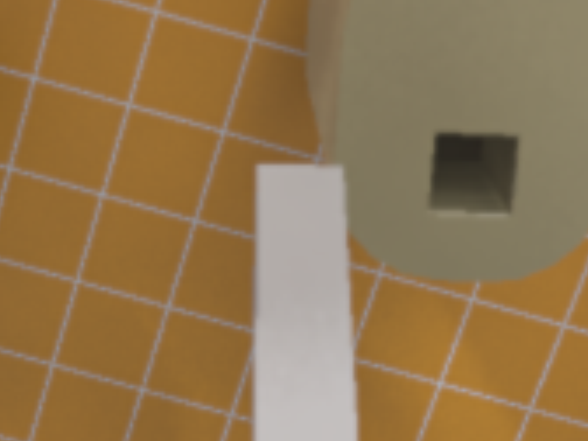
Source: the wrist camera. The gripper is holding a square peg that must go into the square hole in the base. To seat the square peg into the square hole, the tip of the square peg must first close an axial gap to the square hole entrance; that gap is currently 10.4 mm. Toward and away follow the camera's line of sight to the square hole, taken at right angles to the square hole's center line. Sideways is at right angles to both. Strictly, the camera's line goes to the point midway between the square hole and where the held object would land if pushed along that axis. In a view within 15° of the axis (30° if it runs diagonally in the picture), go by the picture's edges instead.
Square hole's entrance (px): (473,174)
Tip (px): (298,196)
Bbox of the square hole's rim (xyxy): [428, 133, 519, 215]
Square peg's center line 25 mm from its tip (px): (302,391)
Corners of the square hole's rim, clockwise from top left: (435,133), (519,136), (510,215), (428,211)
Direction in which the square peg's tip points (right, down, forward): [0.08, -0.66, 0.75]
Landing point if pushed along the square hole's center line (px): (292,165)

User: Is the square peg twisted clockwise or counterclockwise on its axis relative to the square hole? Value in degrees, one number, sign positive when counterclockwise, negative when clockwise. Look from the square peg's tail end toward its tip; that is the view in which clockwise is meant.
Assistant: 2

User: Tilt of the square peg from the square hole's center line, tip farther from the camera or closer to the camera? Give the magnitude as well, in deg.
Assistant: Closer, 21°

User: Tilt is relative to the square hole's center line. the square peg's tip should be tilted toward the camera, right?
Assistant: no

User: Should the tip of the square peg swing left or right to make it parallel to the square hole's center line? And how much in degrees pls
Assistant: Left, 9°

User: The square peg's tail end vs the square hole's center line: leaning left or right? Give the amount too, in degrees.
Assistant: Left, 9°

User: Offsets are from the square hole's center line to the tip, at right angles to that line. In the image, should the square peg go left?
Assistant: No

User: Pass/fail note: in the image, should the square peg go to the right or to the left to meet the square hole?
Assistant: To the right

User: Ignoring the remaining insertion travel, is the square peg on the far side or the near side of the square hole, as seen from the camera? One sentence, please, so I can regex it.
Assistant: It is on the near side.
